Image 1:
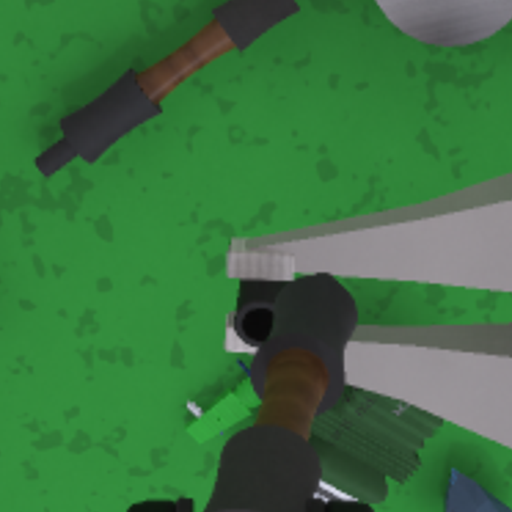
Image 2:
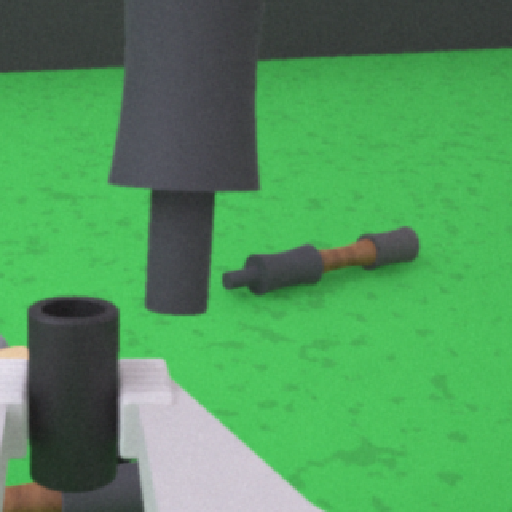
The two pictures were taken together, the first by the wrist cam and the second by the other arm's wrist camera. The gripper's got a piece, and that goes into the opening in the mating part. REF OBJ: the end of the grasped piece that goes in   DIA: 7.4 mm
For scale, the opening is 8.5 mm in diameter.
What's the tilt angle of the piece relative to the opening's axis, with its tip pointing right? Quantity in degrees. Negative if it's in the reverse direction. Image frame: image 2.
-2

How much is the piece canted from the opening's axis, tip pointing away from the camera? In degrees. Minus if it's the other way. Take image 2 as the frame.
-7

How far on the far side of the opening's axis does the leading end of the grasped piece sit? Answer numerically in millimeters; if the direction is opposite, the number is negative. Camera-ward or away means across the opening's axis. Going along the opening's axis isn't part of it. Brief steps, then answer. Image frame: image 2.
Image 2: tip at (175, 310), opening at (73, 307)
Image 1: tip at (323, 287), opening at (260, 325)
Let g be the gap along the axis, d the offset away from image 2's camera, and s the offset to the right in image 2
s ≈ 12.7 mm
In image 2 it looks -0.2 mm out along the axis: 0.95 g + 0.3 d - 0.02 s = -0.2
In image 1 it looks 12.6 mm across the axis (right is positive): -1.0 d = 12.6
Solving: g = 4.0 mm, d = -12.6 mm
Answer: -12.6
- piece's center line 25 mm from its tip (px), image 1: (308, 336)
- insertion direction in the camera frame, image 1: [0.05, -0.36, 0.93]
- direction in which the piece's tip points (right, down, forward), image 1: [0.18, -0.32, 0.93]
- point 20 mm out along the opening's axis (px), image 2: (73, 154)
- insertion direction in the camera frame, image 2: [0.00, 0.94, 0.34]
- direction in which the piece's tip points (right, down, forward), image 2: [-0.04, 0.97, 0.23]
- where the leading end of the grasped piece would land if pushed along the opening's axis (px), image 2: (174, 341)
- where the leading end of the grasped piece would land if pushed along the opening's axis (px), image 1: (322, 279)
